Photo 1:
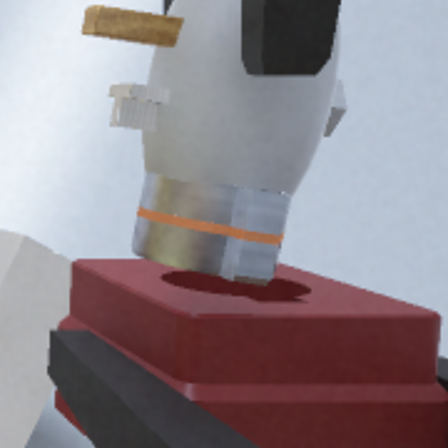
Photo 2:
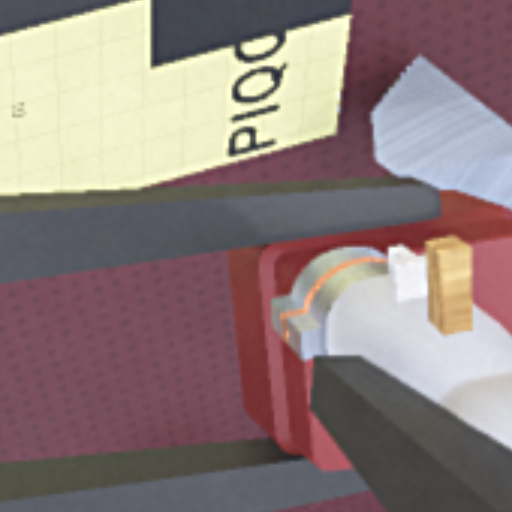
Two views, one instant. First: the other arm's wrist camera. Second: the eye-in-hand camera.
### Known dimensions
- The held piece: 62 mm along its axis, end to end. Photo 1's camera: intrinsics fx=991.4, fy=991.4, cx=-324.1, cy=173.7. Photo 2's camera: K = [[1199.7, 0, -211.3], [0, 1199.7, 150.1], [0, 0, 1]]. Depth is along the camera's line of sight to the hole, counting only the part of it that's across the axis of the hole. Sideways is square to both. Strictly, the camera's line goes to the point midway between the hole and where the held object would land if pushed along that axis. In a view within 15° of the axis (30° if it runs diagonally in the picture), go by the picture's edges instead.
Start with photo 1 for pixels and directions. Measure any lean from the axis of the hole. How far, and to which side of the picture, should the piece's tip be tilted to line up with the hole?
8° to the right
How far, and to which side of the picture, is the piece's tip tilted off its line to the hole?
8° to the left
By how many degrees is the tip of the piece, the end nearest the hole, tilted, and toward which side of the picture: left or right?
8° to the left
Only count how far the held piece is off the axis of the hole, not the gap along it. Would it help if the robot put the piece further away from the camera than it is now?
Yes
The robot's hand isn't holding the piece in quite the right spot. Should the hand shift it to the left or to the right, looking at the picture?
It should shift it to the right.
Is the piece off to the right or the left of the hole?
It's off to the left.
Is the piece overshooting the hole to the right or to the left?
left
